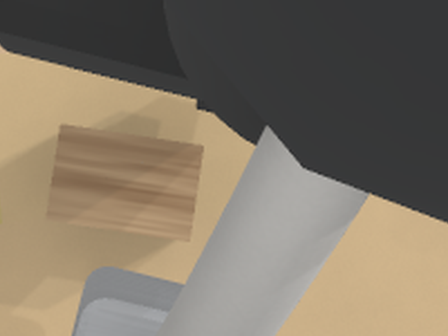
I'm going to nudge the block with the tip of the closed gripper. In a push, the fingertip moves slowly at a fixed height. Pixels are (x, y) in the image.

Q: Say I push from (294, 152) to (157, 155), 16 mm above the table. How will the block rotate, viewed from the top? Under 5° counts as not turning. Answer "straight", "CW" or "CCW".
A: CCW
